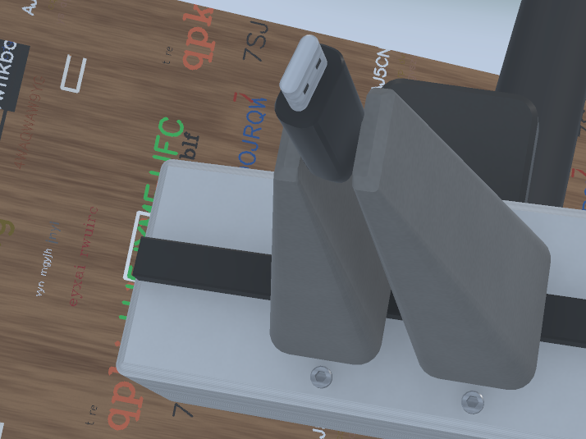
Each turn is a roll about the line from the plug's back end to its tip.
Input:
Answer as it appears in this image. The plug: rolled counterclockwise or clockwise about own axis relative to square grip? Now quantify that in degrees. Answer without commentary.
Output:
clockwise, 14.9°
